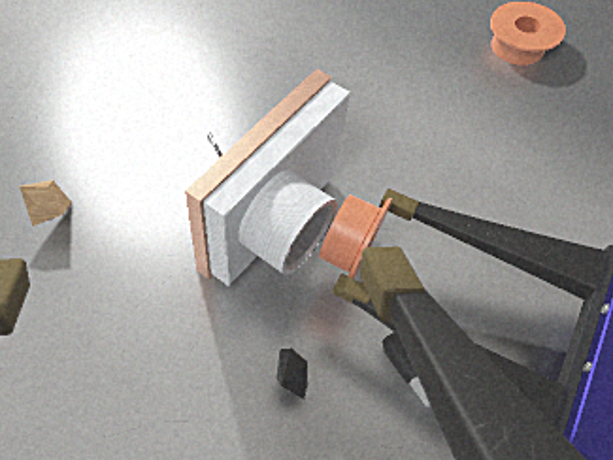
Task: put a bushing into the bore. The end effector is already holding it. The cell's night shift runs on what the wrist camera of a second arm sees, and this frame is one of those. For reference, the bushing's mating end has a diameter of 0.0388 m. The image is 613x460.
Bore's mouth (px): (310,237)
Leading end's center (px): (335,226)
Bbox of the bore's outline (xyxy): [287, 207, 331, 267]
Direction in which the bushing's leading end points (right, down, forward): [-0.86, -0.44, 0.26]
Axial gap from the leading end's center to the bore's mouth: 5.1 mm
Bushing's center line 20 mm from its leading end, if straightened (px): (365,246)
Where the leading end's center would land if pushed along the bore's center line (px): (327,221)
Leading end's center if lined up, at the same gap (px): (317,242)
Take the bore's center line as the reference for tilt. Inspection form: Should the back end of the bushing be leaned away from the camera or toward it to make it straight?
The back end should be leaned 7.6° toward the camera.
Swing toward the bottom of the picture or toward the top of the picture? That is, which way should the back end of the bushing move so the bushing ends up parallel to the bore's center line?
Down
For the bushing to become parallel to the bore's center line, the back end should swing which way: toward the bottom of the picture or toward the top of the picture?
Down
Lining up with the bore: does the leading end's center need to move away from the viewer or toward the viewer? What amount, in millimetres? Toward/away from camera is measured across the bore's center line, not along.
Hard to tell from this view: somewhere between 15.0 mm toward and 2.0 mm away. I'd look again from closer, or from another side.
